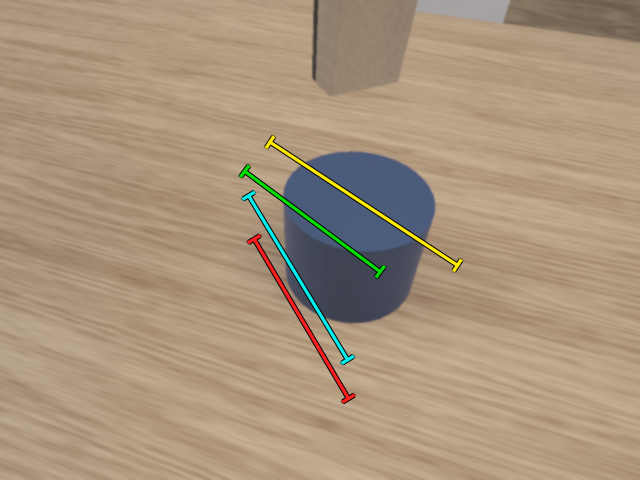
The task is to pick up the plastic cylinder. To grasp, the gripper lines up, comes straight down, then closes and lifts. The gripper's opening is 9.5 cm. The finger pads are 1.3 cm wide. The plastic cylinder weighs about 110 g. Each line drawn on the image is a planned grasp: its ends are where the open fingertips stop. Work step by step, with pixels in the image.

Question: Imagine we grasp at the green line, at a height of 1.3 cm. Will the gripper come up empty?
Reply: Open fingertips: [244, 171] and [380, 271]
Way in: a finger hits the plastic cylinder at [404, 209].
Answer: Yes
